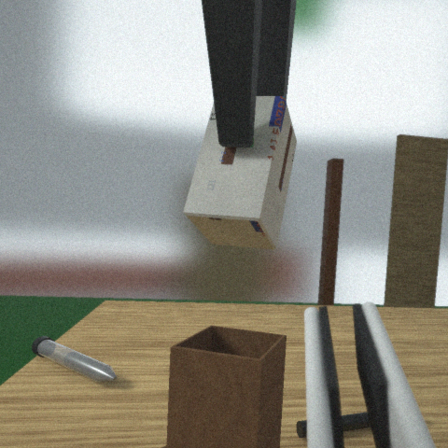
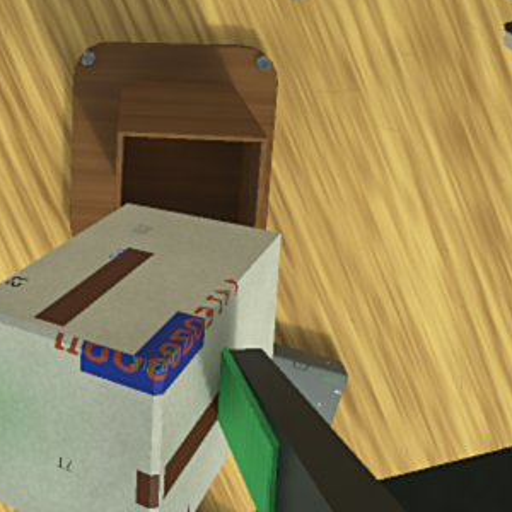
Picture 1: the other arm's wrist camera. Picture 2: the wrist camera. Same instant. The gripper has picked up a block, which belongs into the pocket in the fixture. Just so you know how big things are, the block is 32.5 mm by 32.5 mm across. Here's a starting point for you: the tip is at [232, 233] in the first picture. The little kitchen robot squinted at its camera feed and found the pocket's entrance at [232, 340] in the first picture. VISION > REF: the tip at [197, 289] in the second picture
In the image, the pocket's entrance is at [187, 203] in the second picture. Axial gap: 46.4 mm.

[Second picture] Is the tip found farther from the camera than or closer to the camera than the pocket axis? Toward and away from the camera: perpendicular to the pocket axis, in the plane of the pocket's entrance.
Farther
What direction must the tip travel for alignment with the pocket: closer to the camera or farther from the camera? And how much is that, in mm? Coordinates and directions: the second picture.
2.7 mm closer
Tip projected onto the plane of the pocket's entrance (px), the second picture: [185, 213]
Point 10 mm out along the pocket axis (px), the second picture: [189, 216]
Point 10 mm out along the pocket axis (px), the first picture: [234, 317]
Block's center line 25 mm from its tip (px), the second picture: [149, 338]
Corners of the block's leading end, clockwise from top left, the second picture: [133, 207], [277, 235], [267, 377], [129, 336]
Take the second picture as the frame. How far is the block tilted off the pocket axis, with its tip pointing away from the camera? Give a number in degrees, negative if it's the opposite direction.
6
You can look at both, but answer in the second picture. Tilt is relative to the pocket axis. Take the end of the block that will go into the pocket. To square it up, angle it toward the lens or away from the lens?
Toward the lens
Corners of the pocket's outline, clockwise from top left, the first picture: [175, 346], [212, 326], [282, 335], [259, 358]
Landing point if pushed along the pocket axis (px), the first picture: [227, 339]
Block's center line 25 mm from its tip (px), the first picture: [243, 182]
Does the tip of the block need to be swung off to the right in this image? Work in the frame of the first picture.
Yes.
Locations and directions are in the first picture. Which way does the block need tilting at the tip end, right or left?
Right
